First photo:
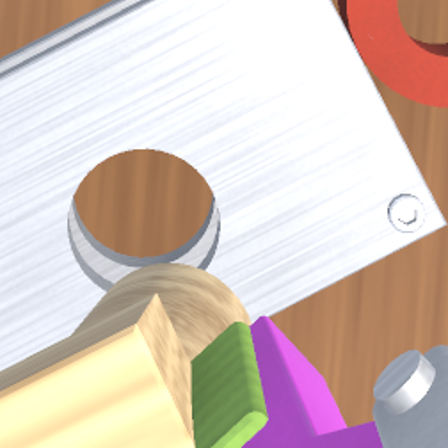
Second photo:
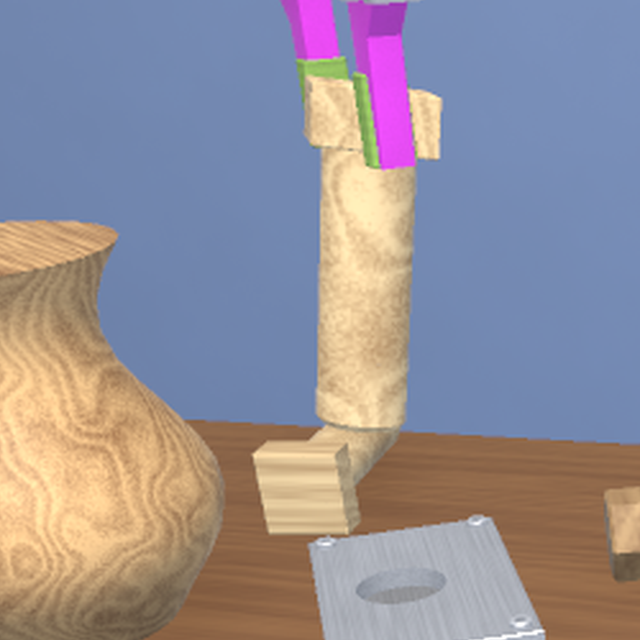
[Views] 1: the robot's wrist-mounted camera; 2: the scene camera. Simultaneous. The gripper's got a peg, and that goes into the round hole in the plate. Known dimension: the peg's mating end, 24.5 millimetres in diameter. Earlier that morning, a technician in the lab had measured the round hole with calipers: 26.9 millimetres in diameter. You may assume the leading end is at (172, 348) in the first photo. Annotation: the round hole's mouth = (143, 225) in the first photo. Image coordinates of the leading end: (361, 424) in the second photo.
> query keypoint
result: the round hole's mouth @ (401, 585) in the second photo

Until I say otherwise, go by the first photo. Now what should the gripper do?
Tilt the peg's tail end 8° right and 9° away from the camera, pivoting on its leading end. Move the peg 3.7 mm left and 2.7 mm towards the camera. Then slide it straight in.
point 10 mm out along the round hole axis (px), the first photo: (144, 242)
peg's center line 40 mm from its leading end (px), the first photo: (133, 425)
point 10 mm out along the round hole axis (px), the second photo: (396, 554)
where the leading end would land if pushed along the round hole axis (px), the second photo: (388, 590)
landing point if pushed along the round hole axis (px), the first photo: (165, 239)
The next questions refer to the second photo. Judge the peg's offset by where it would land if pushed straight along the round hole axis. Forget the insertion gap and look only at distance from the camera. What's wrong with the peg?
Too close to the camera.
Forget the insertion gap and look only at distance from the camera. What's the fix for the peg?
Move it away from the camera.
